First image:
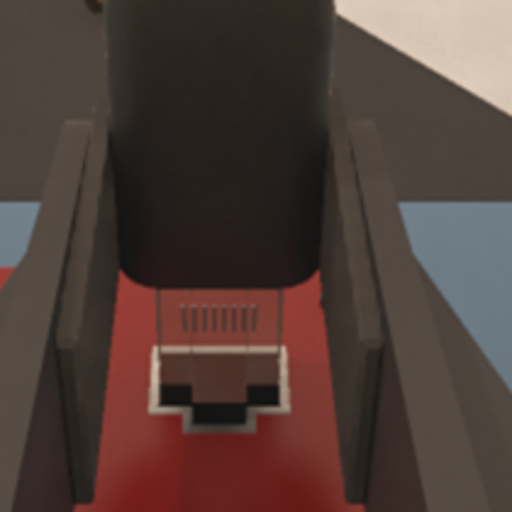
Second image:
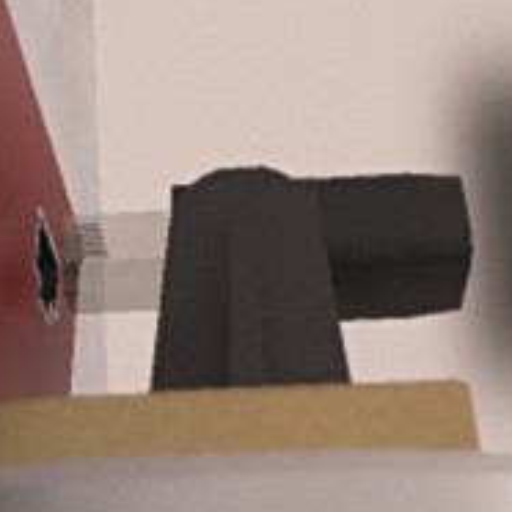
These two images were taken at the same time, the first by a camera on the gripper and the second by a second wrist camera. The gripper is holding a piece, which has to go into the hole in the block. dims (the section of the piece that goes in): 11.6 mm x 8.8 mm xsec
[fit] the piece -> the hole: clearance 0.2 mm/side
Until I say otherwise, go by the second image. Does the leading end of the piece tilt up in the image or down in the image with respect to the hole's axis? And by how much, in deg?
0°
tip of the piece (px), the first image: [219, 359]
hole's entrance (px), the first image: [219, 378]
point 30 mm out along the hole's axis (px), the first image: [219, 135]
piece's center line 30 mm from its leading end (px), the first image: [219, 108]
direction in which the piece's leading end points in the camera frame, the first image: [0.00, 0.85, 0.52]
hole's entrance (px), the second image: [47, 266]
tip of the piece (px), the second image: [70, 264]
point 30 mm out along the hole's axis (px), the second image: [294, 253]
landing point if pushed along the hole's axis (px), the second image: [47, 266]
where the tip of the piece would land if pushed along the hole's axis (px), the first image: [219, 378]
